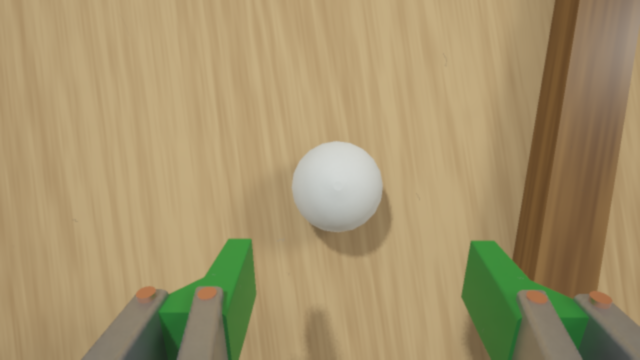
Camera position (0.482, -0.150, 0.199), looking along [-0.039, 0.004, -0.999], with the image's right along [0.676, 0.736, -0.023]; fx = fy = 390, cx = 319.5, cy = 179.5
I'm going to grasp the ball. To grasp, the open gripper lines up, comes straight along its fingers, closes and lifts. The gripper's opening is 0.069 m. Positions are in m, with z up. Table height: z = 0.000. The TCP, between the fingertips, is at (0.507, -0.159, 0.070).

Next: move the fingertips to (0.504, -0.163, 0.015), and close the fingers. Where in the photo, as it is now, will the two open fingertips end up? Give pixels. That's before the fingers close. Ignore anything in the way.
(266, 245) and (413, 246)

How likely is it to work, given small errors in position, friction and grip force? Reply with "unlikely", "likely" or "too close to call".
unlikely

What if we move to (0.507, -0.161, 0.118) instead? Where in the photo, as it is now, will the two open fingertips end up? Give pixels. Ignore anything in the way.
(205, 316) and (542, 321)

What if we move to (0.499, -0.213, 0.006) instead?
(188, 304) and (327, 305)

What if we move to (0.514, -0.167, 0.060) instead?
(257, 292) and (454, 294)

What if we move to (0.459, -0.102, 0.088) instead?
(278, 22) and (520, 20)

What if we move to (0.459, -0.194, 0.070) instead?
(82, 231) and (289, 233)

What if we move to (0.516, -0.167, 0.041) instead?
(269, 284) and (441, 286)

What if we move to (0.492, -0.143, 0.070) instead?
(259, 201) and (469, 202)
